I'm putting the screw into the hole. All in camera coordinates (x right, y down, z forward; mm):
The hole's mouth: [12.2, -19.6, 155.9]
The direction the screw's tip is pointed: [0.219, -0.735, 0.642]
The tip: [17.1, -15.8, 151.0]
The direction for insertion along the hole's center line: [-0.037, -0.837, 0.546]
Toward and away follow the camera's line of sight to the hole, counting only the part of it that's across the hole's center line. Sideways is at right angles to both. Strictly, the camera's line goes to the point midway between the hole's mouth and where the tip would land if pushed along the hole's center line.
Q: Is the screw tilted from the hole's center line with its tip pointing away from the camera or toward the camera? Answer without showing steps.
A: Away

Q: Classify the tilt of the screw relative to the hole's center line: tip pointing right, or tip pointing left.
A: Right

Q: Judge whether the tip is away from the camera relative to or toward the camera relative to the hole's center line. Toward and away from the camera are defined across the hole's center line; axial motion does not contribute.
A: Toward

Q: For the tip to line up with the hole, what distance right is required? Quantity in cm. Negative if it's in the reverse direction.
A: -0.49
